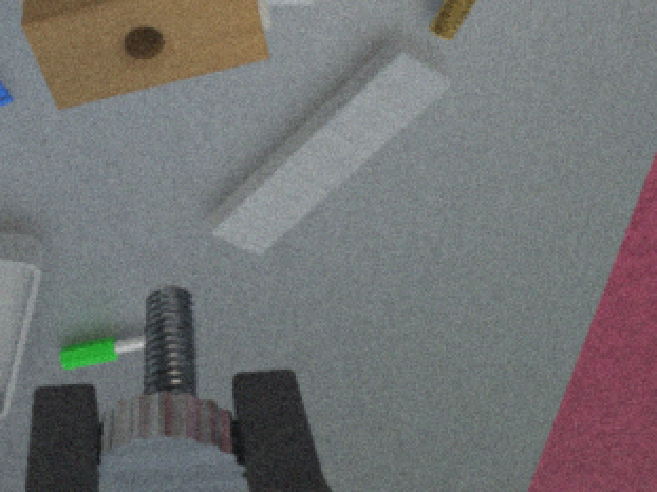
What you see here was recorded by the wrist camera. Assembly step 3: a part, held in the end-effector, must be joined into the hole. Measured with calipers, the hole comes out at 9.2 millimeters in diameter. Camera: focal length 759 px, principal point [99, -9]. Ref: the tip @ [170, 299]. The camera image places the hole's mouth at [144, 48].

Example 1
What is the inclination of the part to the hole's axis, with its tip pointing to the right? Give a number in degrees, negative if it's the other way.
6
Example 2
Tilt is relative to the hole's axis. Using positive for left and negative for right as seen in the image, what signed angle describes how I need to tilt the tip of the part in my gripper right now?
6°
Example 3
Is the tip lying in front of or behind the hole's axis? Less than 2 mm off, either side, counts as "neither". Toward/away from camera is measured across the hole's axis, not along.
behind
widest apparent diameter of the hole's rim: 42 px
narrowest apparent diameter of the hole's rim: 33 px
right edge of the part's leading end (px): [195, 299]
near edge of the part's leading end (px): [169, 283]
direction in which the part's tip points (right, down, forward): [0.08, -0.55, 0.83]
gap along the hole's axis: 61.2 mm
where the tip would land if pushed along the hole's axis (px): [144, 58]
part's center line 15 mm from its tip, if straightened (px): [181, 394]
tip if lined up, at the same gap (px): [170, 288]
